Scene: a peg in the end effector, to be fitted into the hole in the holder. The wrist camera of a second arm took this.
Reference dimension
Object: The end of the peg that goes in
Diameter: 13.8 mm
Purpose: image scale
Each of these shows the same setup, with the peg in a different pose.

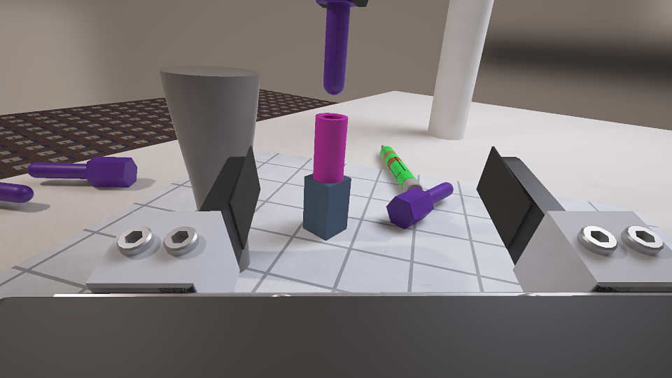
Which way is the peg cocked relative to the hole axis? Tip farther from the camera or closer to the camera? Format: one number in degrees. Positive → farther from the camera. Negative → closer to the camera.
0

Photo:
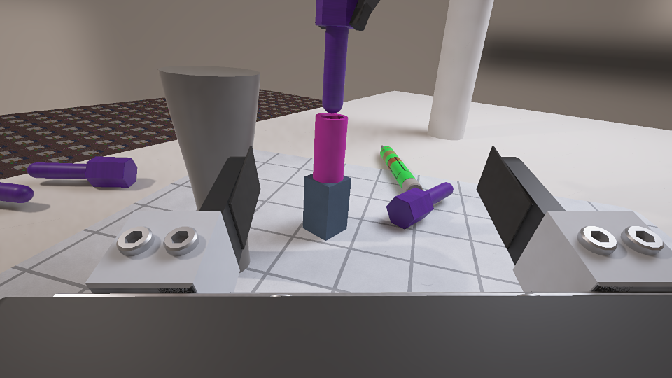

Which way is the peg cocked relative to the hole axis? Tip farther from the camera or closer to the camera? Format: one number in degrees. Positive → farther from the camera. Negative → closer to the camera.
0

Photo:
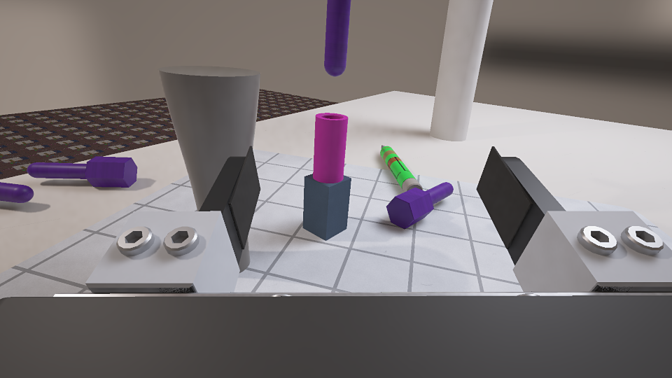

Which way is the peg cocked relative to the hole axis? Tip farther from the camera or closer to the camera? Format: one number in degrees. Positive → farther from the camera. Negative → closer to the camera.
0

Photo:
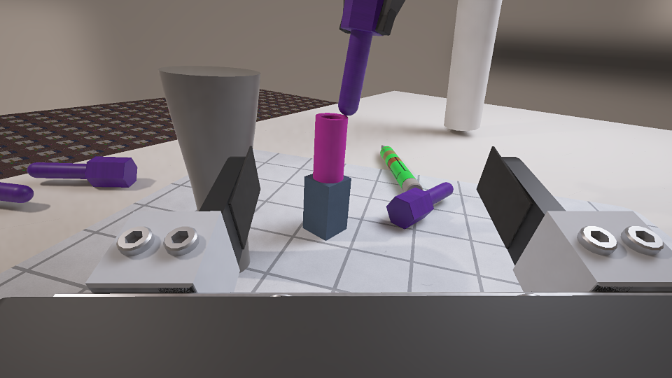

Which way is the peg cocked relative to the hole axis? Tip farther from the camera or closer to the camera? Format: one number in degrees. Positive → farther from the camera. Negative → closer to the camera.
-2

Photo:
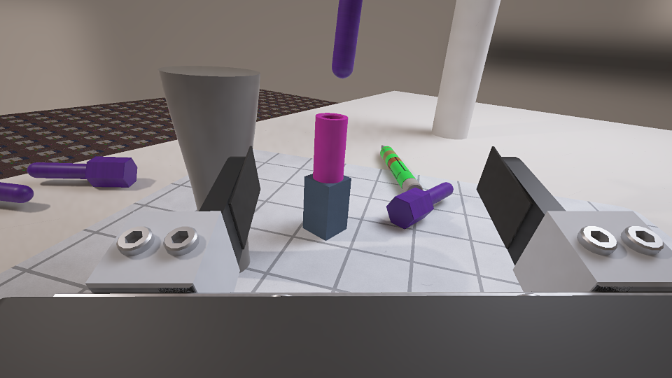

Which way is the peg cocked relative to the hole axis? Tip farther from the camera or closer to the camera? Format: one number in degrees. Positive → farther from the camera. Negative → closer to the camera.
-3

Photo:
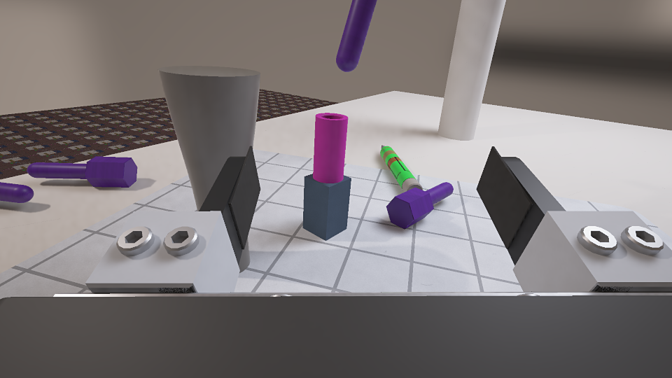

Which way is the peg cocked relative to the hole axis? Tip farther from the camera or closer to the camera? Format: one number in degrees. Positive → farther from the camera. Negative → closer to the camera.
-11

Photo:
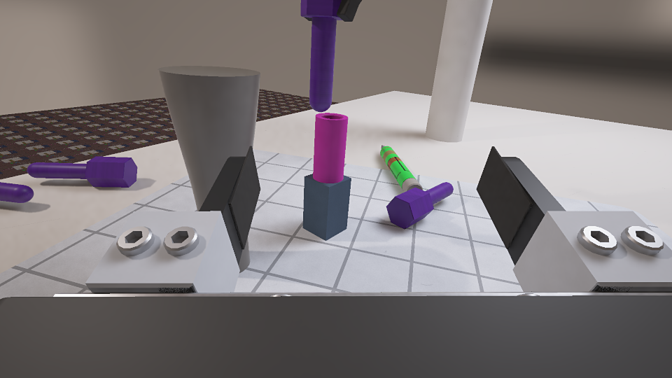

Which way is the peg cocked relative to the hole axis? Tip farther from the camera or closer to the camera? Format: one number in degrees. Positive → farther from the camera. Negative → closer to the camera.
0

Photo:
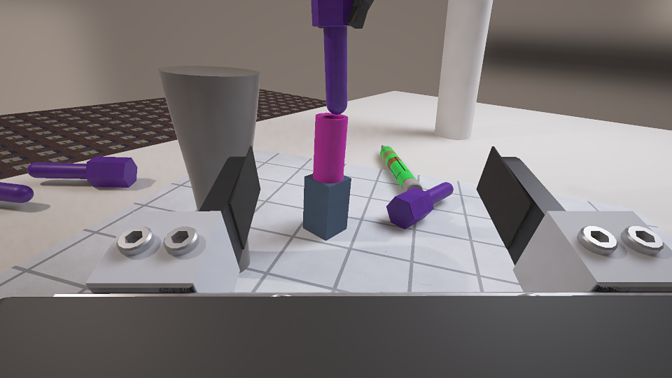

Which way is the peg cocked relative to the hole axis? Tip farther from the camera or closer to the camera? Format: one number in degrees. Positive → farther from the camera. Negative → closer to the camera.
+3
